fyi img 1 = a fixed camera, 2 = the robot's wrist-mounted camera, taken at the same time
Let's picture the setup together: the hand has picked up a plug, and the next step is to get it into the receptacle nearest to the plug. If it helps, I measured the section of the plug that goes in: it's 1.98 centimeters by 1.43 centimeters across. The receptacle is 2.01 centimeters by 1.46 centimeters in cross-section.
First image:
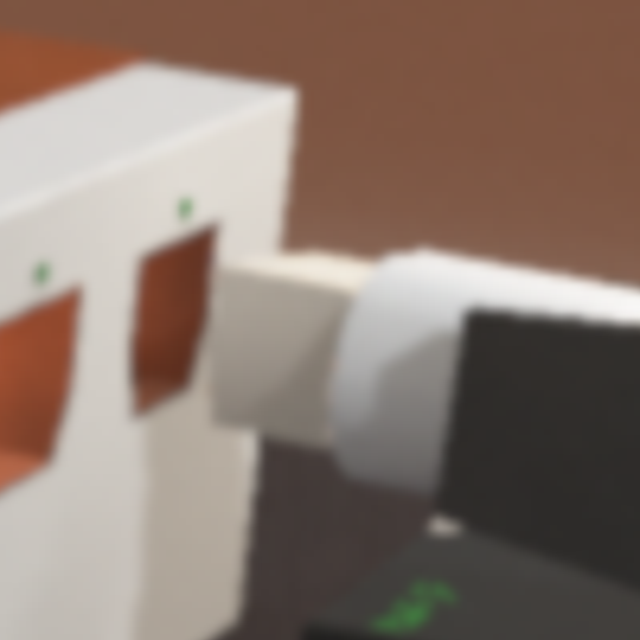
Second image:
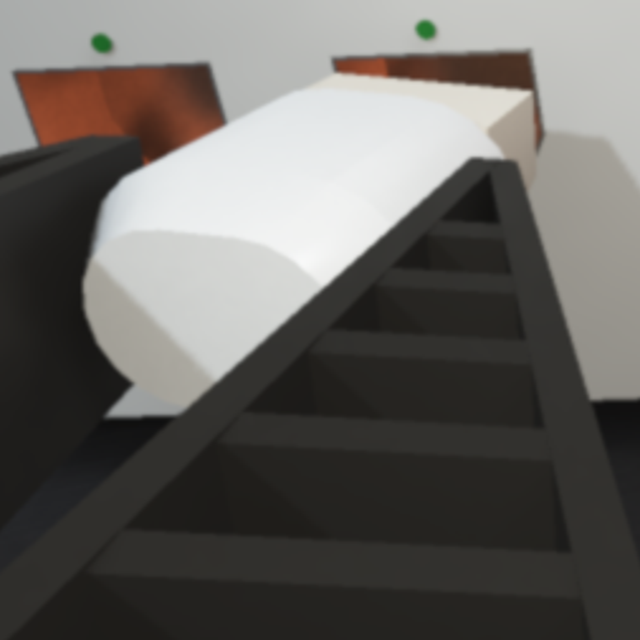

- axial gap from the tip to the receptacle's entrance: 7 mm
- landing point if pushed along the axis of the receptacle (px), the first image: [176, 323]
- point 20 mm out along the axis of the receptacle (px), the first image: [387, 361]
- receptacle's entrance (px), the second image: [444, 124]
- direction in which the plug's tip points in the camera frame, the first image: [-0.87, -0.17, 0.46]
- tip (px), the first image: [254, 338]
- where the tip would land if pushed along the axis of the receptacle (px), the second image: [461, 129]
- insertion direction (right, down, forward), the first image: [-0.92, -0.17, 0.36]
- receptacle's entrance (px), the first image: [171, 321]
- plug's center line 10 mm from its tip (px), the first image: [359, 359]
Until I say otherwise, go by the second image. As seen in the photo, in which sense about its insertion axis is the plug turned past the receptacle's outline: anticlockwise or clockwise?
clockwise
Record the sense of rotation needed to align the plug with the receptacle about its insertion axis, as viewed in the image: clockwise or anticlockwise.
anticlockwise
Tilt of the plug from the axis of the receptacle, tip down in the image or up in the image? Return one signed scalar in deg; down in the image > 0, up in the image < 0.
1
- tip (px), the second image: [440, 151]
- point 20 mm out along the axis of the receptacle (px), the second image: [378, 191]
